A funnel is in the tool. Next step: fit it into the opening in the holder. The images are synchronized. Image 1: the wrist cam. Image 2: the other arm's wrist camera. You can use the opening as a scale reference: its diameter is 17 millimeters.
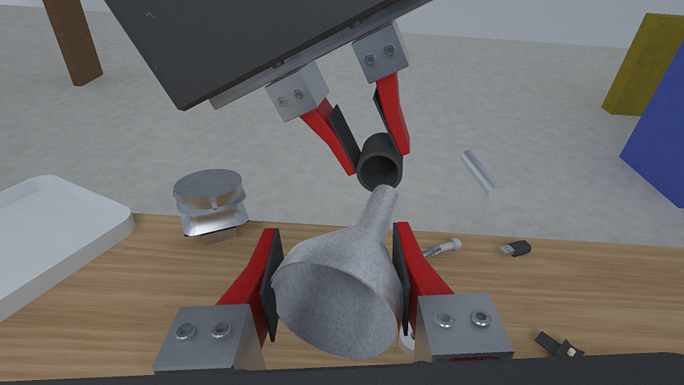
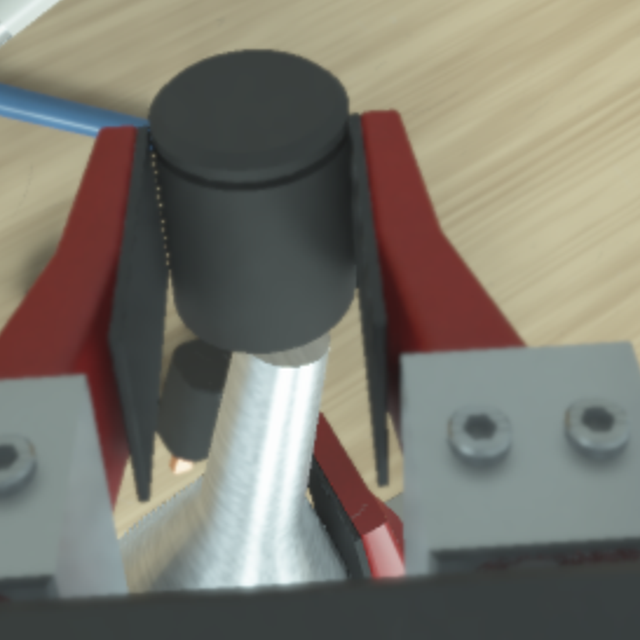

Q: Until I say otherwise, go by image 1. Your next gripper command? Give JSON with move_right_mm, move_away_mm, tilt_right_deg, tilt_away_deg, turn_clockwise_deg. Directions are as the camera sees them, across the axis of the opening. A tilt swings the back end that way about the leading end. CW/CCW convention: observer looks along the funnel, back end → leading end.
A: {"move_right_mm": -4.0, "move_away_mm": -3.7, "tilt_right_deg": 11, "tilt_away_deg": -5, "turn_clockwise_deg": 0}
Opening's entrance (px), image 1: [379, 173]
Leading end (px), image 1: [385, 195]
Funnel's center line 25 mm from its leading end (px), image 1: [368, 232]
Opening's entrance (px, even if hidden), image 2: [264, 284]
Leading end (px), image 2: [284, 333]
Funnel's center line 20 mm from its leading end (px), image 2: [262, 447]
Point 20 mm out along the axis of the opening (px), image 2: [275, 407]
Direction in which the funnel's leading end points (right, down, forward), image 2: [0.15, -0.87, -0.47]
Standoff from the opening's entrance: 13.1 mm
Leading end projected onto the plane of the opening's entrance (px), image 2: [278, 251]
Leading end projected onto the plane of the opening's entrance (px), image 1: [387, 181]
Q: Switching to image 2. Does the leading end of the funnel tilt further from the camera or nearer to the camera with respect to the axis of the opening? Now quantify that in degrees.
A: Further, 1°
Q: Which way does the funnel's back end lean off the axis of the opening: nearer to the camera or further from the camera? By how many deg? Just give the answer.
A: Nearer, 1°
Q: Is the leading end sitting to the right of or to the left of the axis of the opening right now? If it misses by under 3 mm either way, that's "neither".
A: neither
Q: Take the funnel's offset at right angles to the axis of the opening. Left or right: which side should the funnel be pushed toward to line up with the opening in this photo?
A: left
